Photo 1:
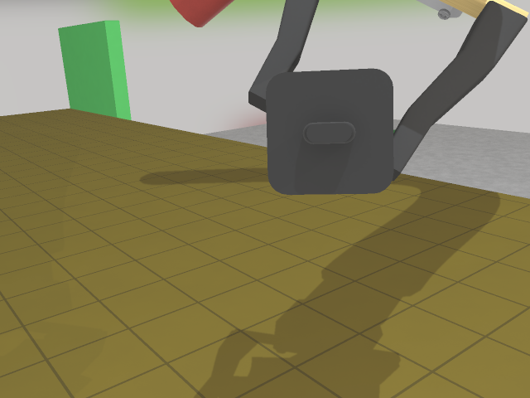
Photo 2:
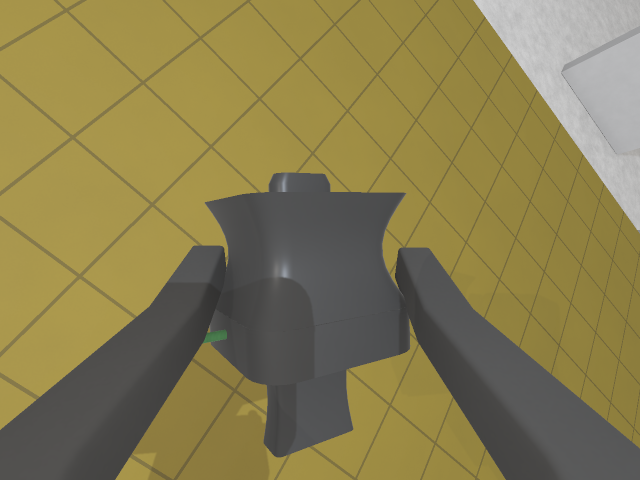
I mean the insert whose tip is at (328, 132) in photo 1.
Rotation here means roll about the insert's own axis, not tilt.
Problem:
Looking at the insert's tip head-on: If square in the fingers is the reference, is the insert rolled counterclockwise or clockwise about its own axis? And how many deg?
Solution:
counterclockwise, 30°

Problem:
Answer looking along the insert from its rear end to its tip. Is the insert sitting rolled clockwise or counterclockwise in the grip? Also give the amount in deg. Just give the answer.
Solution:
clockwise, 30°

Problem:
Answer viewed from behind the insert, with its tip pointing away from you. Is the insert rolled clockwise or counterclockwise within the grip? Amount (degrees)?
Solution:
clockwise, 30°
